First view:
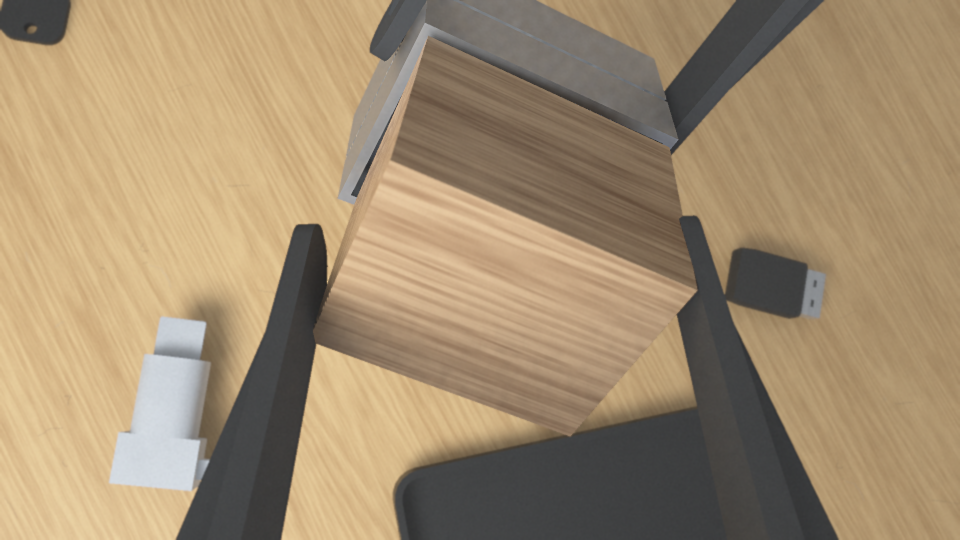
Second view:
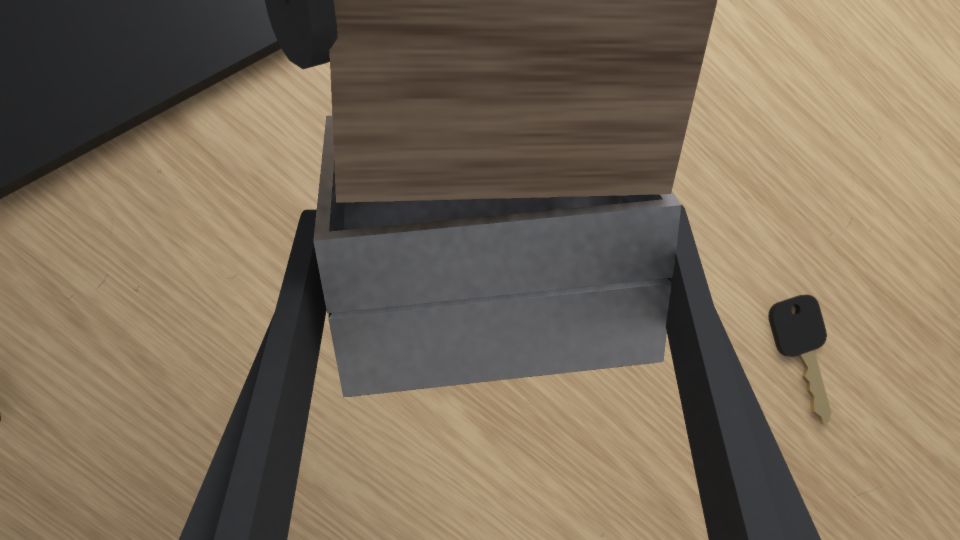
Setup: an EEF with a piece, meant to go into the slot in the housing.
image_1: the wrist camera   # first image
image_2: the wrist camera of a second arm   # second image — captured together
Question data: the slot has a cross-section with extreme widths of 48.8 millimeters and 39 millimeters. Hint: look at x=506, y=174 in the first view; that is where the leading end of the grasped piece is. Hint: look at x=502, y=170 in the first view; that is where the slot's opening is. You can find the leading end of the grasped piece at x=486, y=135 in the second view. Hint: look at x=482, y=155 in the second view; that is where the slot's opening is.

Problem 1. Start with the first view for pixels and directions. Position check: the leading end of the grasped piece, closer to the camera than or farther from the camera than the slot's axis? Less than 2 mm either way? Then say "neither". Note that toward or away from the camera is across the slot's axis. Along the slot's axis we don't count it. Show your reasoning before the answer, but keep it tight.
The first view: leading end at x=506, y=174, slot at x=502, y=170
The second view: leading end at x=486, y=135, slot at x=482, y=155
Let g be the gap along the axis, d the offset away from the first view's camera, and s the offset to the right in the first view
s ≈ 0.7 mm
In the first view it looks 0.8 mm out along the axis: 0.61 g + 0.79 d = 0.8
In the second view it looks 3.0 mm out along the axis: 0.89 g + 0.37 d - 0.26 s = 3.0
Solving: g = 4.6 mm, d = -2.6 mm
Final answer: closer
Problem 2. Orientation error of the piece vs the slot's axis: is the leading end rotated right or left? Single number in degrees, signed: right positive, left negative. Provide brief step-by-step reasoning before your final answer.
Leading end at x=506, y=174
30 mm back along its center line: x=496, y=275
If it were straight, that would be at x=510, y=286
The difference has a component of 13.5 px left
At about 6.13 px/mm, that's 13.5 / 6.13 = 2.2 mm
Its tail end leans asin(2.2 / 30) = 4° that way, so its leading end points right
Final answer: 4
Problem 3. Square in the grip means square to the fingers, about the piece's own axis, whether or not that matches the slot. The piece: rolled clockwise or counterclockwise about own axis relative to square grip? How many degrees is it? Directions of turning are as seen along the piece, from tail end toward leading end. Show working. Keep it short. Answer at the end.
Across its leading end, its midline runs from x=389, y=123 to x=615, y=221
Square in the fingers, that would run from x=382, y=172 to x=633, y=176
So it's rolled about 26° clockwise
Final answer: 26 deg clockwise
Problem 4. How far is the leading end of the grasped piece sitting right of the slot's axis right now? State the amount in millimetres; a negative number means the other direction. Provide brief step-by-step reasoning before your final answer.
Leading end at x=506, y=174, slot at x=502, y=170
Gap along the axis ≈ 4.5 mm
Pushed straight in, it lands at x=505, y=160
Its miss has a component of 3.4 px right
Scale that way ≈ 5.11 px/mm
Offset = 3.4 / 5.11 = 0.7 mm
Final answer: 0.7
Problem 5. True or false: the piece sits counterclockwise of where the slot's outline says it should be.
True.
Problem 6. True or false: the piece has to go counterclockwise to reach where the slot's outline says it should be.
False.
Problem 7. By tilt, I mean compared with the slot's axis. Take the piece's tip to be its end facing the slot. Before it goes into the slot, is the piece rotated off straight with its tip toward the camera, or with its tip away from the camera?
It's rotated with its tip away from the camera.
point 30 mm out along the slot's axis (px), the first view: x=505, y=277
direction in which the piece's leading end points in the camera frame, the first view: [0.08, -0.64, 0.77]
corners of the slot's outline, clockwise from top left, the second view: x=337, y=119, x=600, y=96, x=662, y=199, x=328, y=231
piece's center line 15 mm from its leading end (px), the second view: x=494, y=44
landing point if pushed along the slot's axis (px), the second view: x=488, y=161
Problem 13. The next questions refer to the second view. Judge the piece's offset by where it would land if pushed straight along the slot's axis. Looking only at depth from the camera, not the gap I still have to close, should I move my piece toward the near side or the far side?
Toward the far side.
